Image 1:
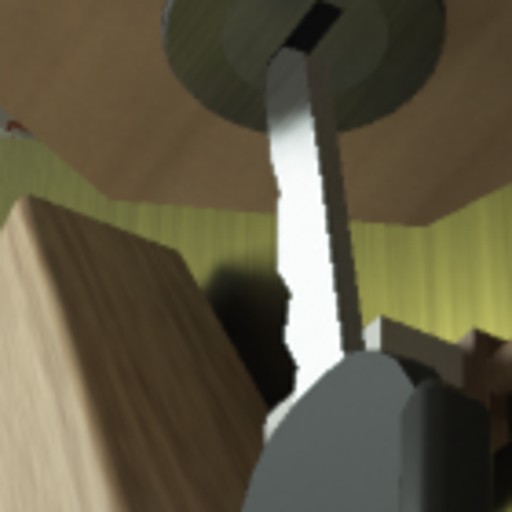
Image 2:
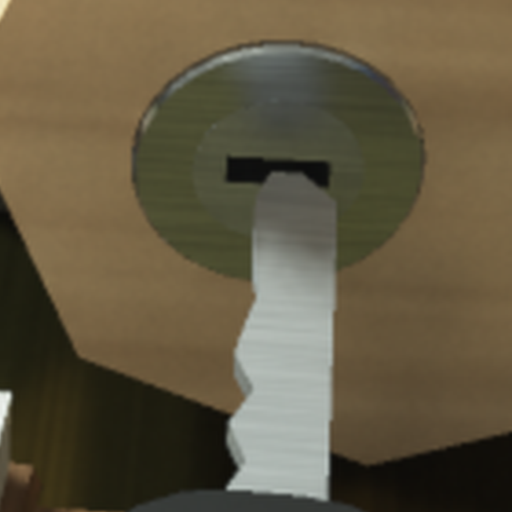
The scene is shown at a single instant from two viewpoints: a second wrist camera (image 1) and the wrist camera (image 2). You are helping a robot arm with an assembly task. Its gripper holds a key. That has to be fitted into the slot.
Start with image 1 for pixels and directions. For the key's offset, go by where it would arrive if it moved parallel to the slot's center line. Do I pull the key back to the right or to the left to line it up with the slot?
right
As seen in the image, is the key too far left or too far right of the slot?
Too far left
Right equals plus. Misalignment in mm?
-1.5 mm
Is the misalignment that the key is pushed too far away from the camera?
No
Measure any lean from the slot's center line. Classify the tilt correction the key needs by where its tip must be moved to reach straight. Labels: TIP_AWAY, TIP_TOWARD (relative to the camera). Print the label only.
TIP_AWAY
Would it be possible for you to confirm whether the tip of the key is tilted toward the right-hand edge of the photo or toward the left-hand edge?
It is tilted toward the left-hand edge.
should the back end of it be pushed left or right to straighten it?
left
